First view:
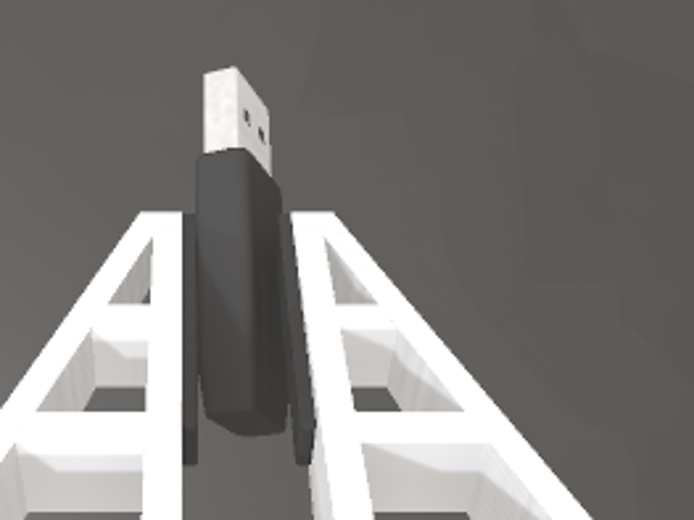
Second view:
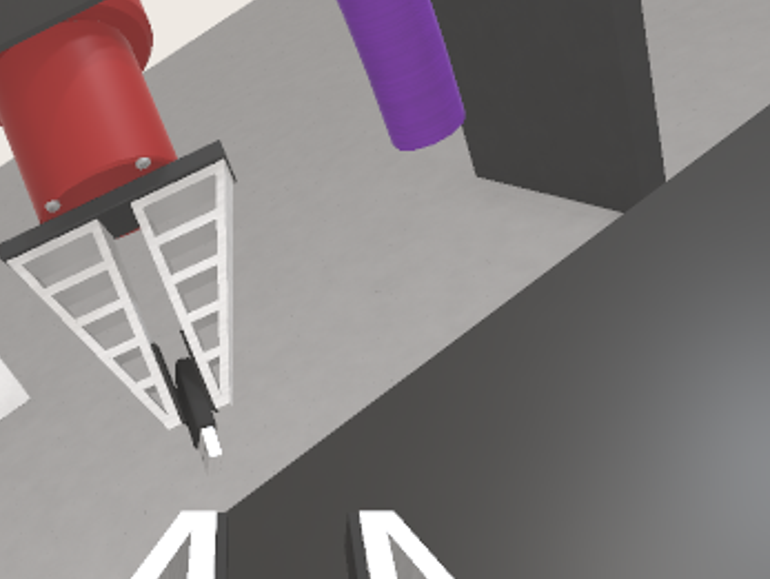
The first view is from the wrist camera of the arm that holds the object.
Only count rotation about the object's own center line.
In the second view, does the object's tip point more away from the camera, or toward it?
Toward

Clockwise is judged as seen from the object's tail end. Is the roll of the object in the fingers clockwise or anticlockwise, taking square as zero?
Anticlockwise
